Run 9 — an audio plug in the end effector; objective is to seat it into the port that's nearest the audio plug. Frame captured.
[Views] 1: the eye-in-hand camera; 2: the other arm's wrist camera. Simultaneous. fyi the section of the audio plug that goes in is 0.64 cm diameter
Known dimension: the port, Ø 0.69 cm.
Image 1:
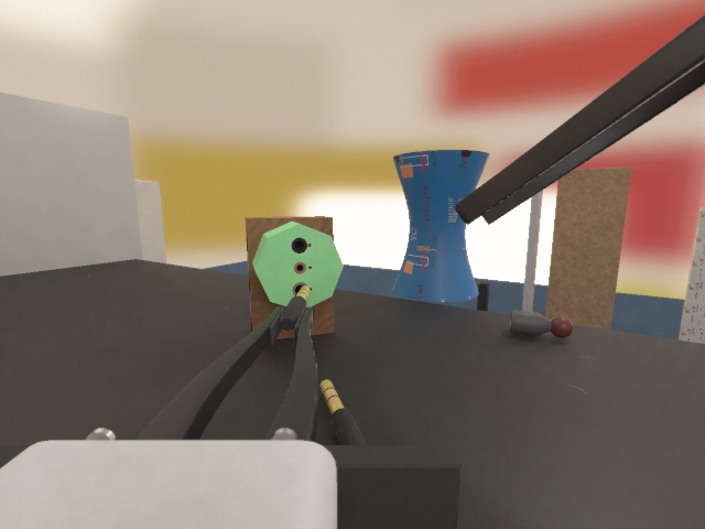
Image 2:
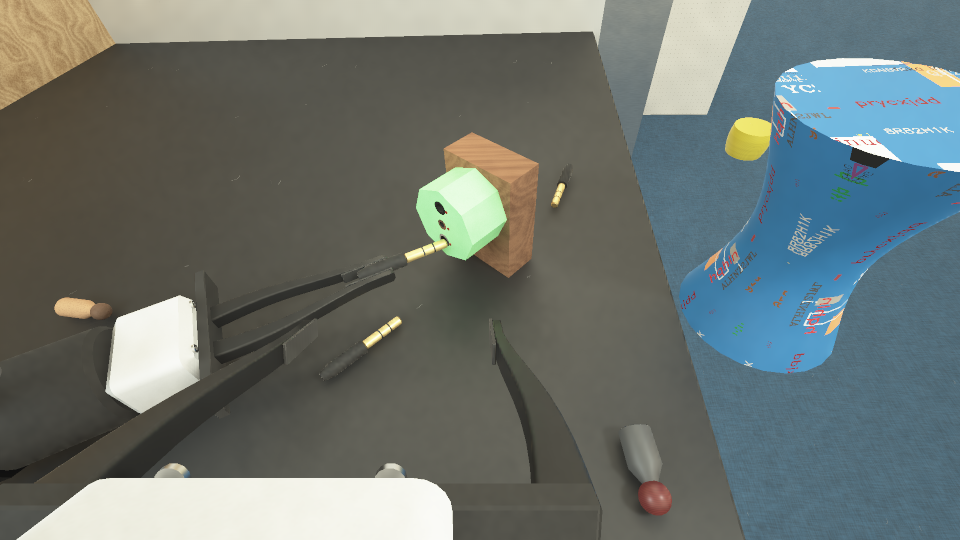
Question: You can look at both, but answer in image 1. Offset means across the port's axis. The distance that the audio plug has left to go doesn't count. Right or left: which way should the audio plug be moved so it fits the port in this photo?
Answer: left

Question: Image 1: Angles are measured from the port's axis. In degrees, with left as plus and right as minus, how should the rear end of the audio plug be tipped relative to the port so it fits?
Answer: -19°
